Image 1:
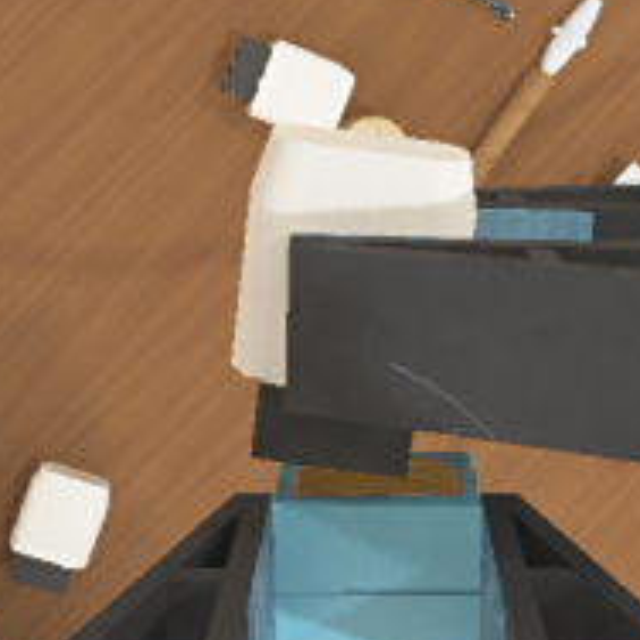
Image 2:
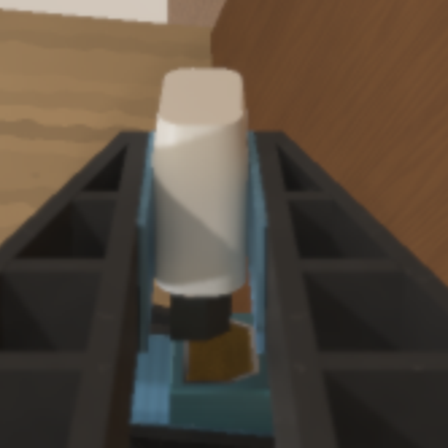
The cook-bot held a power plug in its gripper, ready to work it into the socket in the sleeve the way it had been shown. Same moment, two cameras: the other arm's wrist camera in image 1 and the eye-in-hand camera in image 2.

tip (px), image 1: (330, 453)
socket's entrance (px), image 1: (376, 475)
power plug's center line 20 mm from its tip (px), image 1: (352, 284)
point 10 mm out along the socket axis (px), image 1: (376, 394)
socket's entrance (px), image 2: (220, 348)
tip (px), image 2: (202, 307)
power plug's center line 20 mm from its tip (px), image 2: (201, 192)
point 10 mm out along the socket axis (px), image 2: (220, 286)
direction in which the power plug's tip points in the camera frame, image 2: [0.00, 0.97, 0.26]
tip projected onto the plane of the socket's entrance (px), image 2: (202, 331)
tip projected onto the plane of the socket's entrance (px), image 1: (330, 485)

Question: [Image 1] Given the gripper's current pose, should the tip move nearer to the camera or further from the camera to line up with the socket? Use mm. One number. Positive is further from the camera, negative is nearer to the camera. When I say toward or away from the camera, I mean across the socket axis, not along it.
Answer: +2.7

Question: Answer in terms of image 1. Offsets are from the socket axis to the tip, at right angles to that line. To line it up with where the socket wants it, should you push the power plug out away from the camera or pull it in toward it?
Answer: Push out

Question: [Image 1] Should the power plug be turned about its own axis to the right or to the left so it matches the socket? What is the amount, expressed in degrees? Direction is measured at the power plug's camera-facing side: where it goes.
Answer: 2 degrees right

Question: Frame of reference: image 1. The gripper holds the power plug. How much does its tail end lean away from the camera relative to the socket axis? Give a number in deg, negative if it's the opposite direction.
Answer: 0
